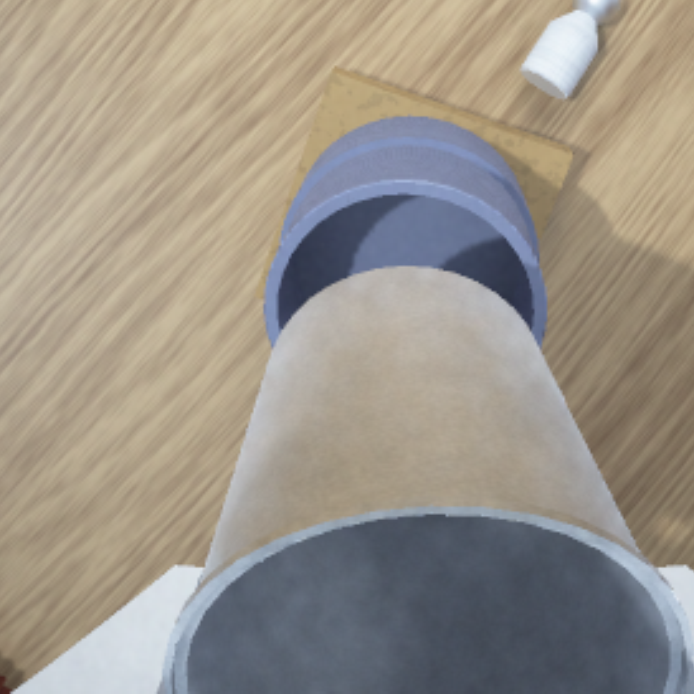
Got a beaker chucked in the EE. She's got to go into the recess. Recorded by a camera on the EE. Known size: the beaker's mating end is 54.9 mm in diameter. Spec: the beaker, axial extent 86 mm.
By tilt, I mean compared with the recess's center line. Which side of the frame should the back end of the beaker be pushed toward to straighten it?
Left
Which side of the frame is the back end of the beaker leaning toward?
Right
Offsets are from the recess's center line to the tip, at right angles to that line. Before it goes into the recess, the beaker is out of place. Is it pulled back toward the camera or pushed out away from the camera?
Pushed out
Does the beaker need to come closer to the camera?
Yes.
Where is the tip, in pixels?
(406, 393)
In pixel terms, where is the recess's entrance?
(405, 315)
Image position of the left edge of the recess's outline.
(277, 305)
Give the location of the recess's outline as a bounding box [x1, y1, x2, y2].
[277, 194, 533, 425]
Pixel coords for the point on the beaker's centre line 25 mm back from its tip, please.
(411, 457)
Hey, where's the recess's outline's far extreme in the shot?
(398, 424)
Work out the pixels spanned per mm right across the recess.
4.5
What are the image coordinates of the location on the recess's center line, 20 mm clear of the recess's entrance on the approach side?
(402, 352)
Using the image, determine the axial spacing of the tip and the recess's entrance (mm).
31
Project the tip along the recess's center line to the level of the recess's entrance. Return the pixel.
(409, 332)
